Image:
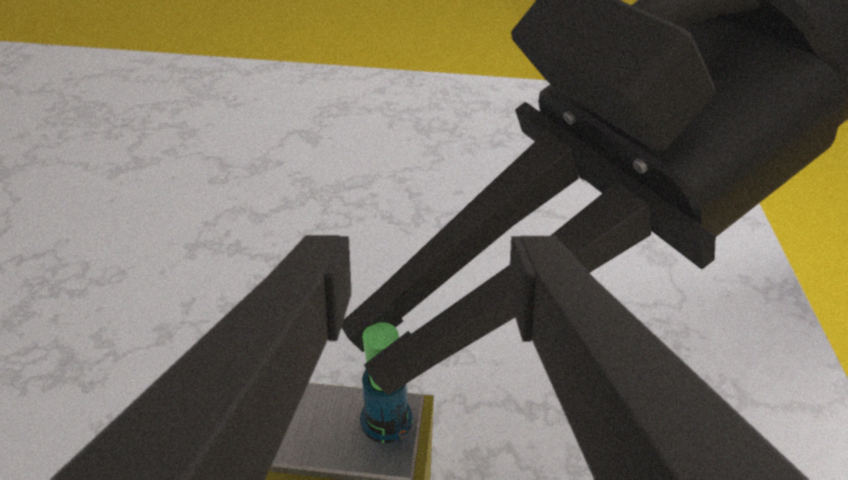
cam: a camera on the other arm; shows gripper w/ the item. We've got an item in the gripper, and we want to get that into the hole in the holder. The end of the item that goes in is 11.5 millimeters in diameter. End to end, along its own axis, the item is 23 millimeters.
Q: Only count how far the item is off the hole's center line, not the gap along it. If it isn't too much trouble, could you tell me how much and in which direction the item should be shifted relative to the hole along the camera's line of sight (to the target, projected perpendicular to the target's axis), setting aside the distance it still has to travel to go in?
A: 1.5 mm away from the camera
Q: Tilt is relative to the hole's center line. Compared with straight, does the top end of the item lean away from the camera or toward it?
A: away
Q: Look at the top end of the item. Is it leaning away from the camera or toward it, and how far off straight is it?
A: Away from the camera, 2 degrees
